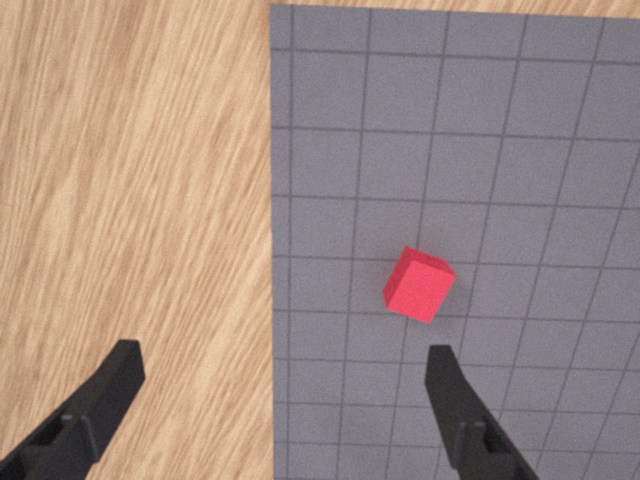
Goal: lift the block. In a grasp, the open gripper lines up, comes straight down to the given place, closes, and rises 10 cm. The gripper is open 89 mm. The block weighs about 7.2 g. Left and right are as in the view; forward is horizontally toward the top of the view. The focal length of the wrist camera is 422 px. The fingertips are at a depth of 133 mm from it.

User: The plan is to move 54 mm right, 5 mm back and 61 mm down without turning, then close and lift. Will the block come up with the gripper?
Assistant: Yes

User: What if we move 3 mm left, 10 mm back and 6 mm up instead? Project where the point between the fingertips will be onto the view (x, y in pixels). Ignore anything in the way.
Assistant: [274, 401]

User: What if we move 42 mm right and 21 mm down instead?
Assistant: [405, 323]

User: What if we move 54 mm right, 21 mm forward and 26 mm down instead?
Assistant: [443, 267]

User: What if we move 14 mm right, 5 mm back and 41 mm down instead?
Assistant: [328, 305]

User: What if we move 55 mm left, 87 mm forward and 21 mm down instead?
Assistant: [85, 62]

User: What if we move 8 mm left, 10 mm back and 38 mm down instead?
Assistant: [274, 320]

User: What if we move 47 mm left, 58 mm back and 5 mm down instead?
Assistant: [166, 477]
